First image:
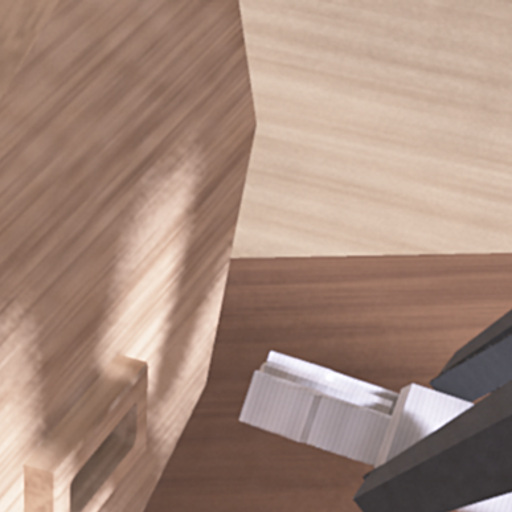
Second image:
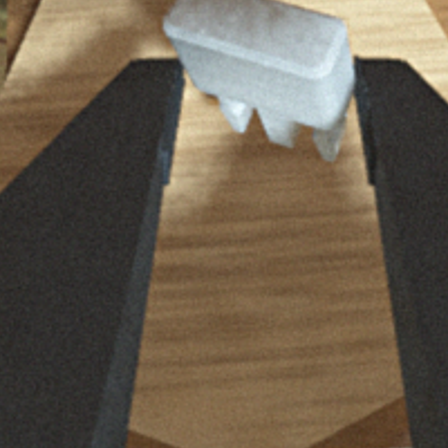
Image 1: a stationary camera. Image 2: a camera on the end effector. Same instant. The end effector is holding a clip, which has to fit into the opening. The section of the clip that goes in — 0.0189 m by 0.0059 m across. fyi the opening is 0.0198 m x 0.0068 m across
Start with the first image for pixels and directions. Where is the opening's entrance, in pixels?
[103, 461]
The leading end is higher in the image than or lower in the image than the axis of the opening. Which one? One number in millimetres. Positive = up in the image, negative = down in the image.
+14.0
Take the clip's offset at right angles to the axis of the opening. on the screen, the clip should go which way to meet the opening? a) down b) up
a
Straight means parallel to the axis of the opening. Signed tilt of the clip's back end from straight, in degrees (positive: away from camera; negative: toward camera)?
+13°
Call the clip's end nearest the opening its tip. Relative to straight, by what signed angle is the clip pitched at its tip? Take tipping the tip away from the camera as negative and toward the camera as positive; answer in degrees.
+13°
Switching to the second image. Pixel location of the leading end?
[289, 128]
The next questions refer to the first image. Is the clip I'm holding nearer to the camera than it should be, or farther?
It's nearer than it should be.
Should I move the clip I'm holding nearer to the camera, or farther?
I should move it farther.
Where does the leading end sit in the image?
[255, 384]
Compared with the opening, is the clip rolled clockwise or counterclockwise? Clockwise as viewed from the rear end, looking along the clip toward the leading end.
Clockwise
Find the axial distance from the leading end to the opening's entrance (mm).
19.5 mm
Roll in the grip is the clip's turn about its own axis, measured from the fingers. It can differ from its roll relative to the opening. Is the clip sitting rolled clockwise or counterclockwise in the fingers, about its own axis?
Clockwise
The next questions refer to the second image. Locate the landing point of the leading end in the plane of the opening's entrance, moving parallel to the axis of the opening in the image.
[286, 153]
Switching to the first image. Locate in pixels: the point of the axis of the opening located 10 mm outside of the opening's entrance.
[177, 483]
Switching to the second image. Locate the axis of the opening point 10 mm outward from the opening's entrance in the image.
[279, 40]
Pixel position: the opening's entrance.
[279, 57]
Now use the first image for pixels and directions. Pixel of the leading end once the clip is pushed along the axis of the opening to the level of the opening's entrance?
[106, 344]
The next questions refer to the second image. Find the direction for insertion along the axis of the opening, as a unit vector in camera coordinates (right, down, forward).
[0.00, 0.33, 0.94]
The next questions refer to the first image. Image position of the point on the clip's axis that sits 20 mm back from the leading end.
[418, 439]
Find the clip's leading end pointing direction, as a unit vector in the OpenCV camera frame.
[-0.93, -0.32, 0.15]
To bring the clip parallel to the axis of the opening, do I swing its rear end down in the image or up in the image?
Up
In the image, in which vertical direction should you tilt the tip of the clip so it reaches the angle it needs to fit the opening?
Down
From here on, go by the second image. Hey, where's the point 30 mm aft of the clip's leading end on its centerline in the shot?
[257, 38]
